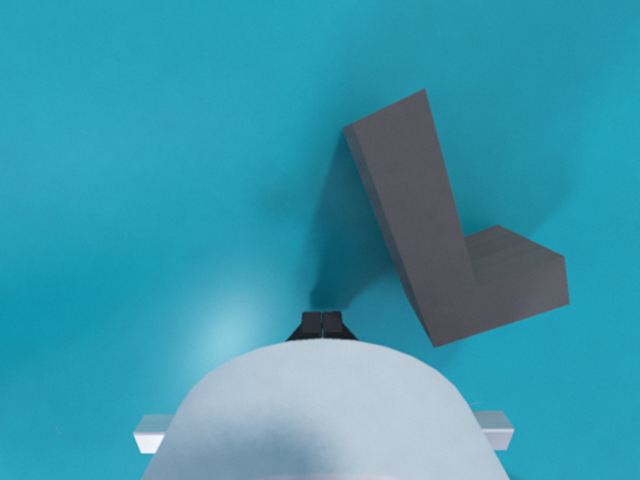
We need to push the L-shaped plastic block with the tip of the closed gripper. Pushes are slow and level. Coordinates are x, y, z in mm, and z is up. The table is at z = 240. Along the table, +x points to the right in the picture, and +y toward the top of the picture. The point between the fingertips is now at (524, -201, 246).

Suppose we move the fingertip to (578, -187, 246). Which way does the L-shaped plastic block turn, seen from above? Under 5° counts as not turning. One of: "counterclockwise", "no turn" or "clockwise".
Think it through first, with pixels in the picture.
The push goes from (321, 320) to (441, 295).
In the picture, it goes mostly right.
The center of mass is at (434, 238). Projected to the push's height, it's at (424, 229).
The push's line passes below the center of mass.
Pushing right, below the center of mass, turns it counterclockwise.
Answer: counterclockwise

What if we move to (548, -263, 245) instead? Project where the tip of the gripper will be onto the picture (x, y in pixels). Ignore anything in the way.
(364, 409)

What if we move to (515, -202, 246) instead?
(302, 322)

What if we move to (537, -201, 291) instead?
(365, 415)

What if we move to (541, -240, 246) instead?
(353, 381)
